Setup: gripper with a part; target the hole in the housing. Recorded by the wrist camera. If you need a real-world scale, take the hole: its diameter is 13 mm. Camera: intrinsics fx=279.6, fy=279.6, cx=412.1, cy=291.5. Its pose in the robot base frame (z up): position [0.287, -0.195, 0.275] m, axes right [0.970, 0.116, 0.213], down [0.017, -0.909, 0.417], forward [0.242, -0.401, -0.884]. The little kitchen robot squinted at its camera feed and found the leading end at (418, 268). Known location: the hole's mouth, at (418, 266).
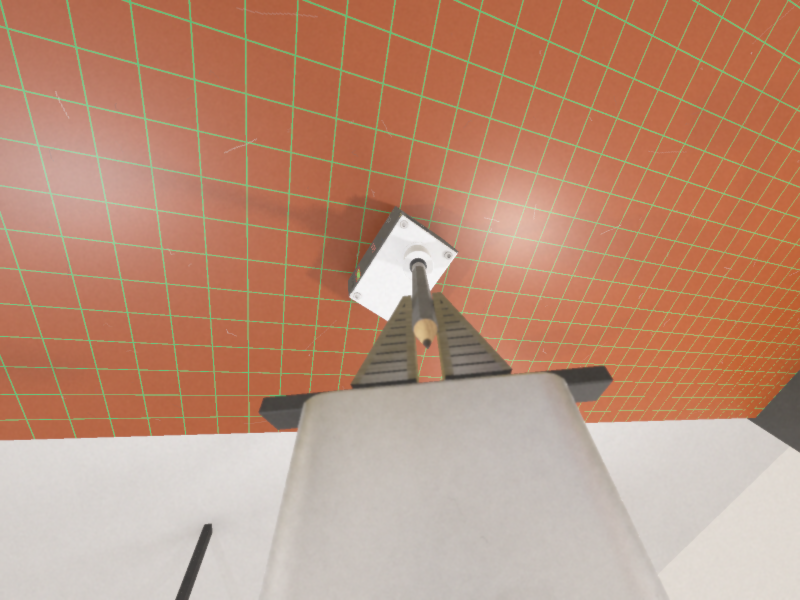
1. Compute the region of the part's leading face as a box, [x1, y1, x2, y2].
[413, 263, 424, 273]
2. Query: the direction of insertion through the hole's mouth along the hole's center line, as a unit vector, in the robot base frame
[0.22, -0.12, -0.97]
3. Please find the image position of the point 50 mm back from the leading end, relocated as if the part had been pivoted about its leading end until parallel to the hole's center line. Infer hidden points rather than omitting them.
(420, 287)
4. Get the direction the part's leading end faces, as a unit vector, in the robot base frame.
[0.22, -0.12, -0.97]
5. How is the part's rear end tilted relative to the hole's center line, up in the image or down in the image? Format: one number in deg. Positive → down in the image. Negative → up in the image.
0.0
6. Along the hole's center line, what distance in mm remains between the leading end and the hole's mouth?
Can't tell exactly from nearly end-on: about 0 to 15 mm. A side view would help.
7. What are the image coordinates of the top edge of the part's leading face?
(418, 263)
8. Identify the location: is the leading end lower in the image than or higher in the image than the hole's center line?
lower
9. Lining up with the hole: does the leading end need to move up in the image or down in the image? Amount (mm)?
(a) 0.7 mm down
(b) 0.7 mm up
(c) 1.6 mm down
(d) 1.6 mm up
d
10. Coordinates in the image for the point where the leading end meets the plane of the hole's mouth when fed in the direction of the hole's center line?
(418, 268)
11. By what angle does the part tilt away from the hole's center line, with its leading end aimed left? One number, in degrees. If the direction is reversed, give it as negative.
0.0
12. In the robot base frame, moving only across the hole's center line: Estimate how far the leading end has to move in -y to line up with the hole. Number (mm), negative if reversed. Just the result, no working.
-1.5
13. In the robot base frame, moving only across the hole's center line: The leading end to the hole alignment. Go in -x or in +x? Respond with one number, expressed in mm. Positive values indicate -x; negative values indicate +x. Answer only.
0.5
